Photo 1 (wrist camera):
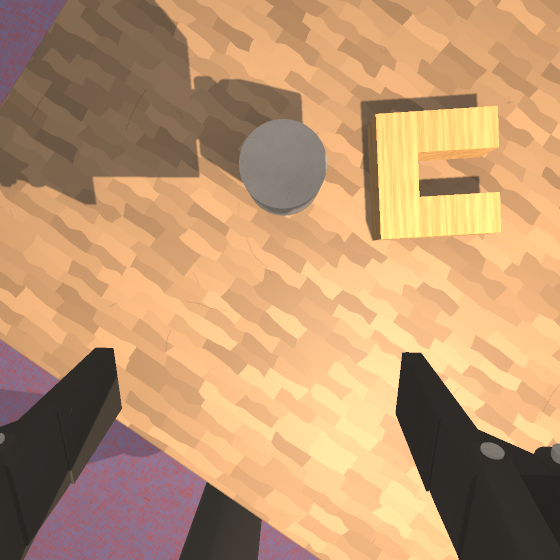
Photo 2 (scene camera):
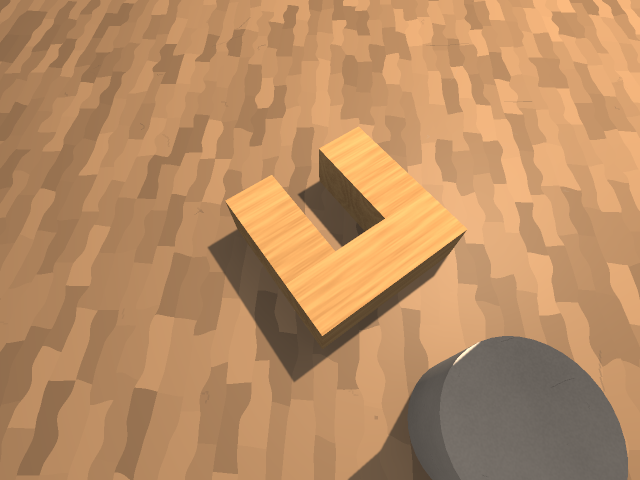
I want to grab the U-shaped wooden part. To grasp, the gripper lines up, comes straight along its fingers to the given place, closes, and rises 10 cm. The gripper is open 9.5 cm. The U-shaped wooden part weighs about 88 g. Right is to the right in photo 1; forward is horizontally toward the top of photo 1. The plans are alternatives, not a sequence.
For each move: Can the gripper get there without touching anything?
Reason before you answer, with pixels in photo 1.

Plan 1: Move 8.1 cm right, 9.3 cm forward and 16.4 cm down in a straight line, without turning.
Path of the gripper's tip: (257, 381) to (385, 186)
Height above the table: 17.2 cm to 0.8 cm
After 15.7 cm, a finger hits the solid steel cylinder at (284, 208).
Answer: No

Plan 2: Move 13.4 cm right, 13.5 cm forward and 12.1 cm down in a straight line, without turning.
Path of the gripper's tip: (257, 381) to (491, 103)
Height above the table: 17.2 cm to 5.1 cm
Nothing is in the way.
Answer: Yes

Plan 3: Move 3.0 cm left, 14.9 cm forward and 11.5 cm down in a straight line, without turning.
Path of the gripper's tip: (257, 381) to (222, 77)
Height above the table: 17.2 cm to 5.7 cm
Nothing is in the way.
Answer: Yes
